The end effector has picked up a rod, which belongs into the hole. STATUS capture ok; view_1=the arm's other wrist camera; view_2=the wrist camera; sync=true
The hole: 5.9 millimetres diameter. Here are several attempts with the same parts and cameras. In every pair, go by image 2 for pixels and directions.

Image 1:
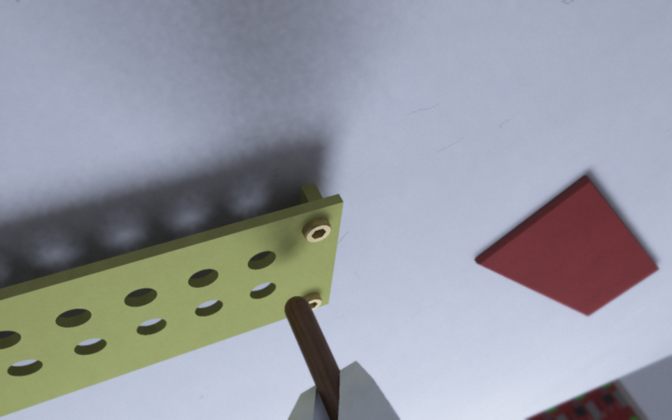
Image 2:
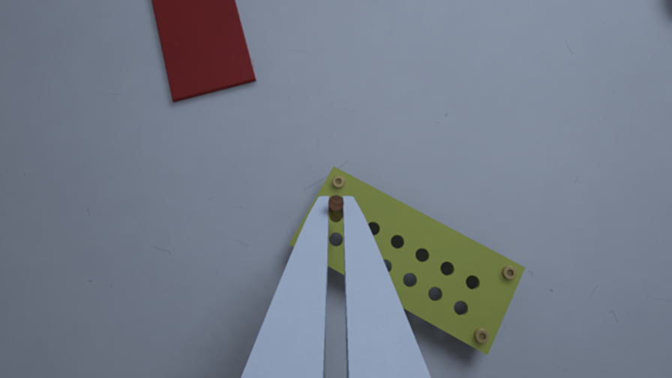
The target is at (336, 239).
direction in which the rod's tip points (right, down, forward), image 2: [0.00, 0.22, 0.97]

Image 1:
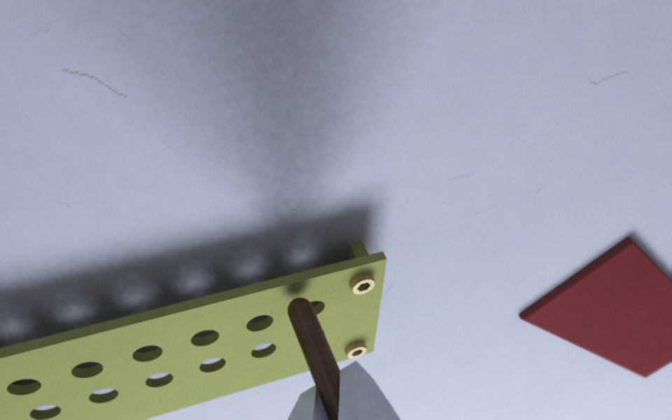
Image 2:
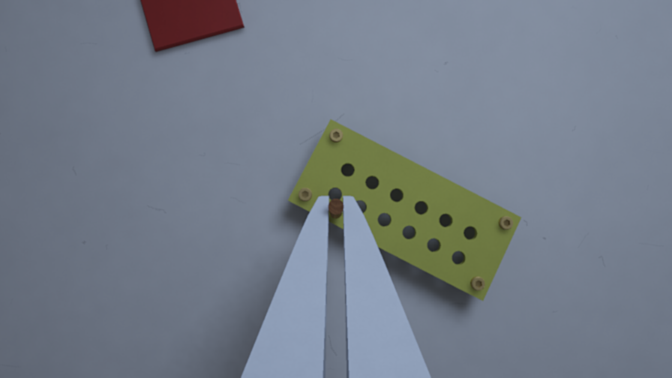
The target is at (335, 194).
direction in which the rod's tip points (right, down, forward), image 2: [0.00, 0.13, 0.99]

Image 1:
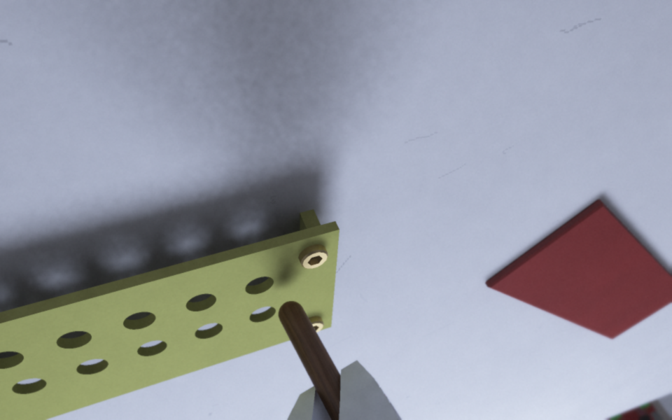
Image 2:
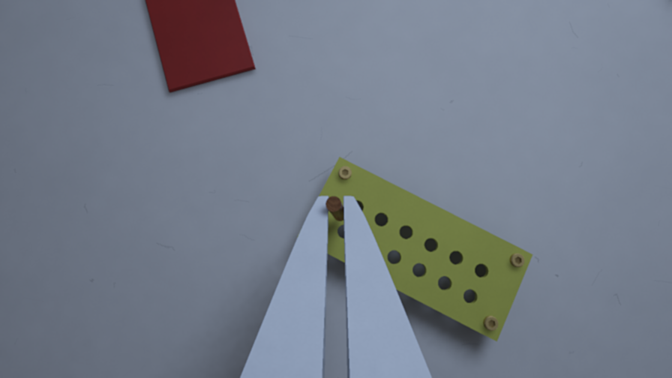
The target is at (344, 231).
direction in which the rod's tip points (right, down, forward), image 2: [0.09, 0.19, 0.98]

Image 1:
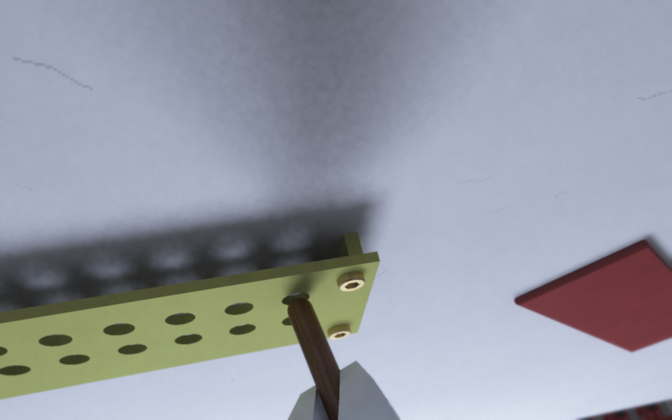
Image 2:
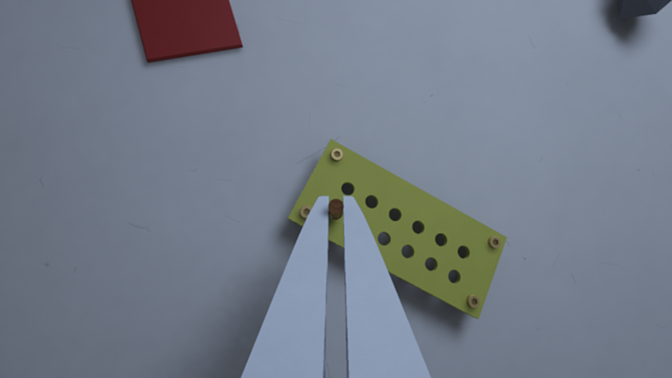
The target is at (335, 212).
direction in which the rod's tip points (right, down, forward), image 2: [0.00, 0.13, 0.99]

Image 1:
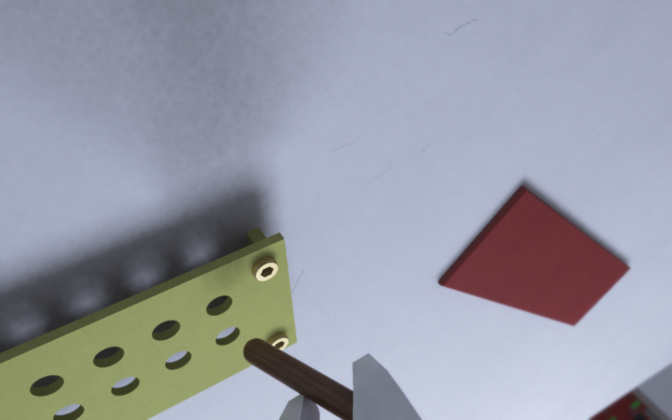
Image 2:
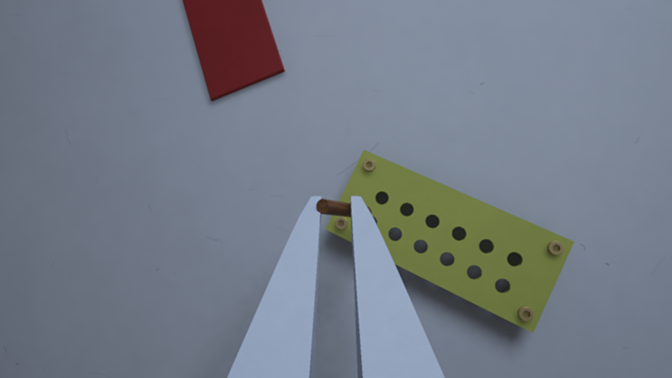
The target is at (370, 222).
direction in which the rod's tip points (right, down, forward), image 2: [0.57, 0.12, 0.81]

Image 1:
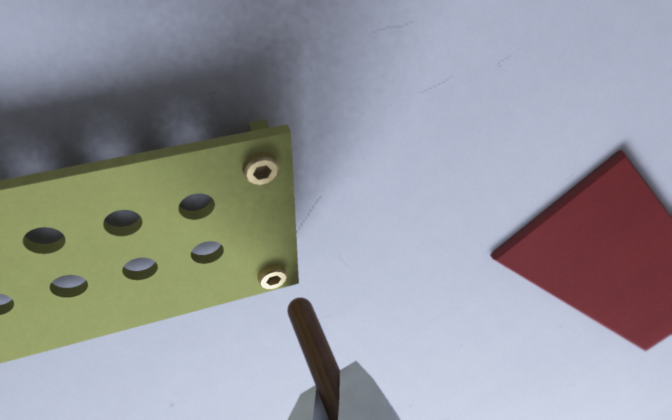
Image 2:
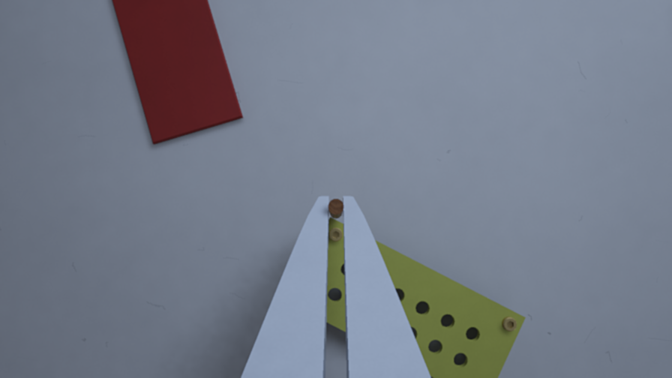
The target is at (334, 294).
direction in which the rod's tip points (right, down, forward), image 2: [0.00, 0.13, 0.99]
